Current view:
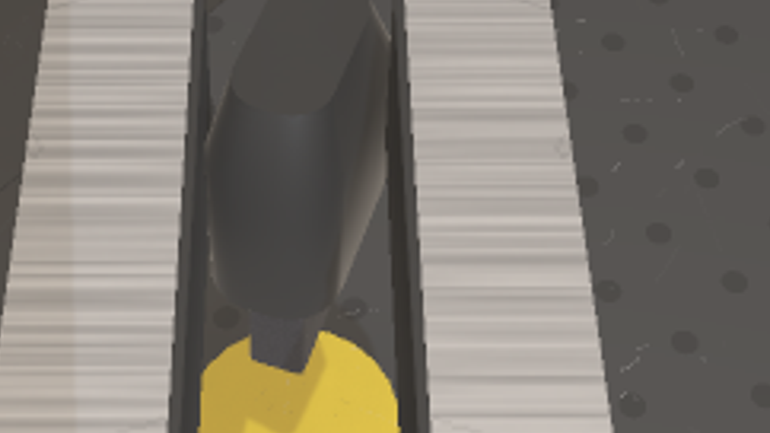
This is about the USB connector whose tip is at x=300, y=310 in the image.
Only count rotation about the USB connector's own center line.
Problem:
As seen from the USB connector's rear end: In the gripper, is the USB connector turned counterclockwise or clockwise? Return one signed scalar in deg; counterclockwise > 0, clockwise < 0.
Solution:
-19
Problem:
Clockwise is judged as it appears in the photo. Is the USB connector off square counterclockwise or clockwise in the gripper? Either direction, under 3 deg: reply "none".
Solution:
clockwise
